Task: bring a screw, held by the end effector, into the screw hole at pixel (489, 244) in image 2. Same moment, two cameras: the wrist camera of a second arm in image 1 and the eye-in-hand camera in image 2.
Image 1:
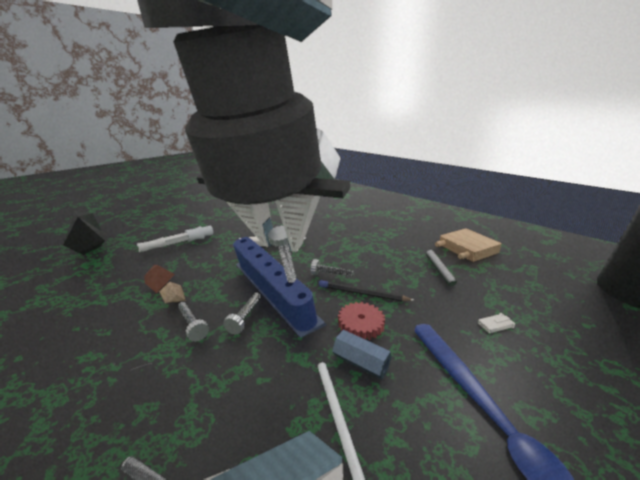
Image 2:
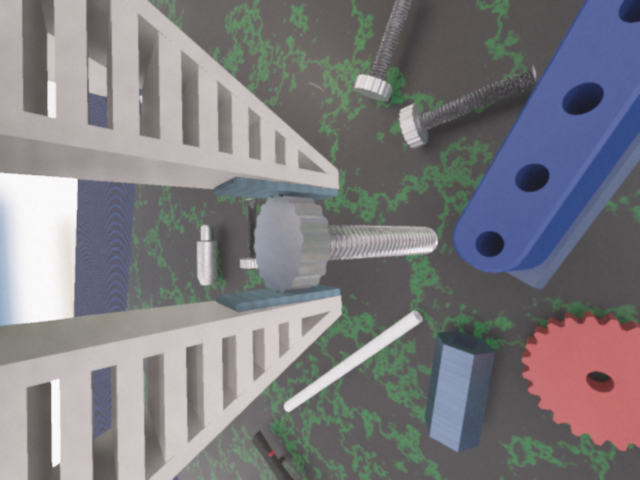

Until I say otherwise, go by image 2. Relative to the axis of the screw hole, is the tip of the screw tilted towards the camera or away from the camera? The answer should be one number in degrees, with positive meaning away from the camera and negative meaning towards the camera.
-5

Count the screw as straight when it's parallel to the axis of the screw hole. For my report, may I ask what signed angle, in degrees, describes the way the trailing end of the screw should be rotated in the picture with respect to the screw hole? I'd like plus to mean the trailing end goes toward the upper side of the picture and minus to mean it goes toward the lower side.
+4°

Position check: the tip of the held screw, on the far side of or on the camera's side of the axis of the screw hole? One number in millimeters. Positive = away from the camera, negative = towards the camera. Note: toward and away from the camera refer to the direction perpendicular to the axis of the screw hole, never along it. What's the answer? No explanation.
8.8

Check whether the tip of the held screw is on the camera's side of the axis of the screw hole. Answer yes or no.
No

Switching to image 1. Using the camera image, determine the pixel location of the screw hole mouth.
(301, 295)

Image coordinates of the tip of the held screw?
(291, 279)

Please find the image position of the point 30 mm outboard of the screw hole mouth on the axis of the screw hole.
(296, 269)

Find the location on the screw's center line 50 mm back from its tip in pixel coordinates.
(280, 233)

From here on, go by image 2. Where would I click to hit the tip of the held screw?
(426, 240)

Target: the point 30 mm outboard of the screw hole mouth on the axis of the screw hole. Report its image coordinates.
(450, 240)

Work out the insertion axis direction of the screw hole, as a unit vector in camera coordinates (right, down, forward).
[0.74, 0.04, 0.67]

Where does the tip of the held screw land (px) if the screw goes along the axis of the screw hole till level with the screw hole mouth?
(462, 243)

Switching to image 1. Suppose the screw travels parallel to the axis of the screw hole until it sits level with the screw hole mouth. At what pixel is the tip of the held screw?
(297, 302)
